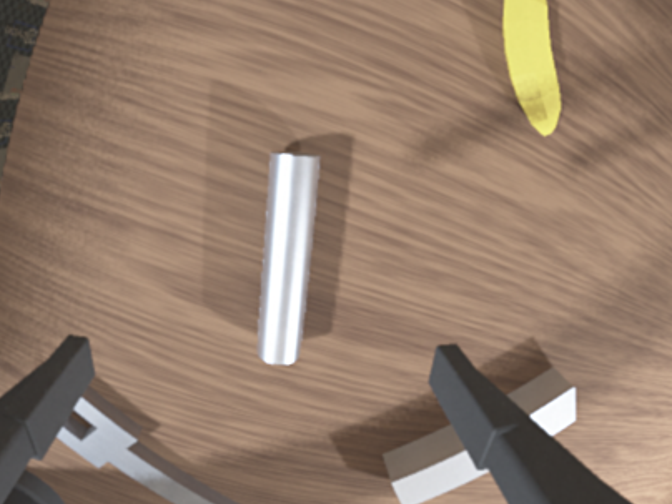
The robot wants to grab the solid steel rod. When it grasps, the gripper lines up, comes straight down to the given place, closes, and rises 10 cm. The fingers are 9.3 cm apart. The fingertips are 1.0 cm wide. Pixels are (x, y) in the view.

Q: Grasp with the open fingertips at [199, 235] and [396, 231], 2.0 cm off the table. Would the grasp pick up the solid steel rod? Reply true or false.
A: false
